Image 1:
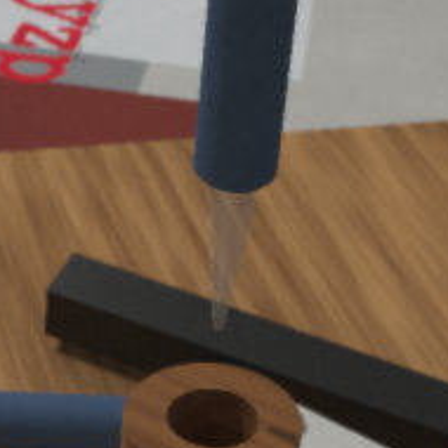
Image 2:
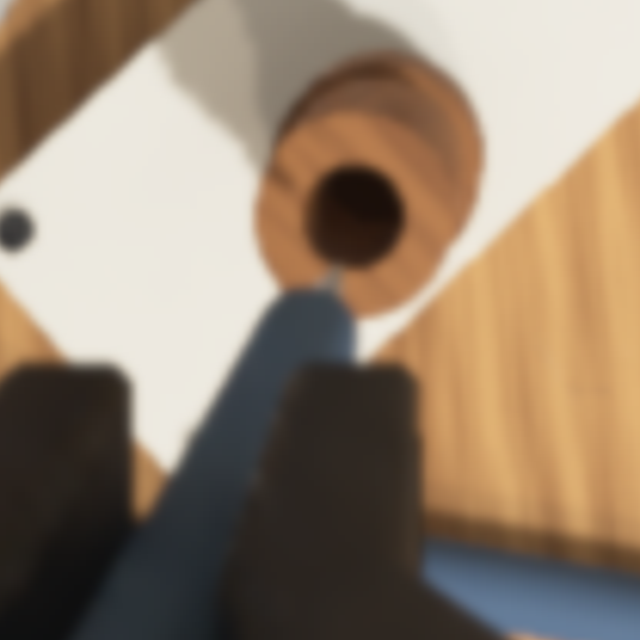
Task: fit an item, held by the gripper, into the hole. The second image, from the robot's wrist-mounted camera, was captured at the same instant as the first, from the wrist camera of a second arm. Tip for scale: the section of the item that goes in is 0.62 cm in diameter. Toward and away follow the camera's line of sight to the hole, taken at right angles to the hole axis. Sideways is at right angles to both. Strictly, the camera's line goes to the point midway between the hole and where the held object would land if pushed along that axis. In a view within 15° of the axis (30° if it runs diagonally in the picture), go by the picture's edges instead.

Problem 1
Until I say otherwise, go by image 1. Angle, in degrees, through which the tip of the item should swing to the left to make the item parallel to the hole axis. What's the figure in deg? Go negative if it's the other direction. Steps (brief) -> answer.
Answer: Tip at (218, 327)
30 mm back along its center line: (241, 108)
If it were straight, that would be at (241, 108)
The difference has a component of 0.0 px to the left
At about 8.95 px/mm, that's 0.0 / 8.95 = 0.0 mm
Its rear end leans asin(0.0 / 30) = 0° that way
So: 0
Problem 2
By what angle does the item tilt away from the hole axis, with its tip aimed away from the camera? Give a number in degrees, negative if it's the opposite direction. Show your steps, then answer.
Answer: If it were straight, the item would be seen about 55° from end-on
It's seen about 55° from end-on
Its rear end leans 55 - 55 = 0°
So: 0
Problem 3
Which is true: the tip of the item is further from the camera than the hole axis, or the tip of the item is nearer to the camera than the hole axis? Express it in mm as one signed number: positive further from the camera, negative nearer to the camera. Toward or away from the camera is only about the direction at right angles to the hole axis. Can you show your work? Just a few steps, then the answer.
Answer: Image 1: tip at (218, 327), hole at (213, 417)
Image 2: tip at (338, 271), hole at (353, 216)
Let g be the gap along the axis, d the offset away from image 1's camera, and s the offset to the right in image 1
s ≈ -0.6 mm
In image 1 it looks 10.9 mm out along the axis: 0.78 g + 0.63 d = 10.9
In image 2 it looks 5.4 mm out along the axis: 0.26 g + 0.95 d + 0.18 s = 5.4
Solving: g = 11.9 mm, d = 2.5 mm
So: 2.5
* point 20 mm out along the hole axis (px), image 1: (227, 284)
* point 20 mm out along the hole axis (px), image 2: (329, 267)
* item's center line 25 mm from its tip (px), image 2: (302, 350)
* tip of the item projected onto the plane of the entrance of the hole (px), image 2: (352, 241)
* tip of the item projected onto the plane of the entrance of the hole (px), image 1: (210, 404)
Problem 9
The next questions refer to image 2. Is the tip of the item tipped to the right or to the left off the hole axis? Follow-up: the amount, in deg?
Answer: 0°
